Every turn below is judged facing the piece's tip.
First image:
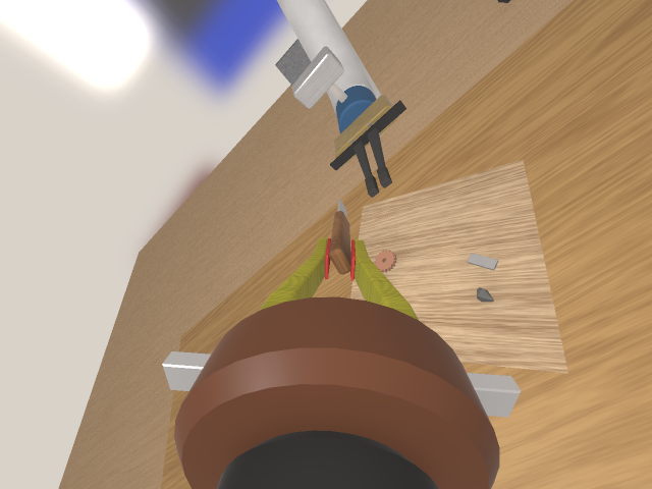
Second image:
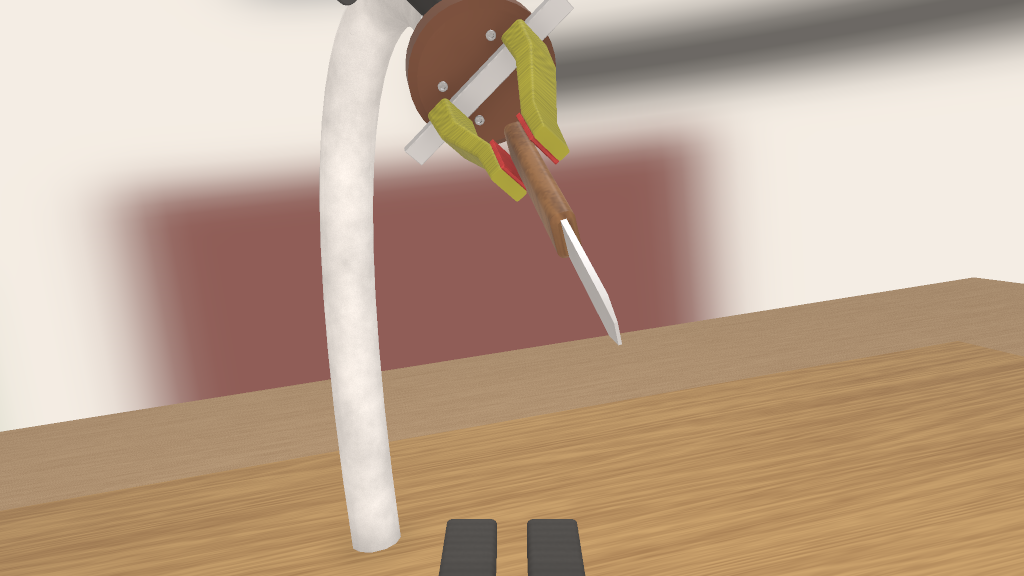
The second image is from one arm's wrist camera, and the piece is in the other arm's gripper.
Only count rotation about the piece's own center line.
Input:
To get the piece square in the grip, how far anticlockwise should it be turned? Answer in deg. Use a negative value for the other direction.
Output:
+29
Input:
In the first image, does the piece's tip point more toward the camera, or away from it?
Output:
Away
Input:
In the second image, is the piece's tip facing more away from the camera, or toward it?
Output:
Toward
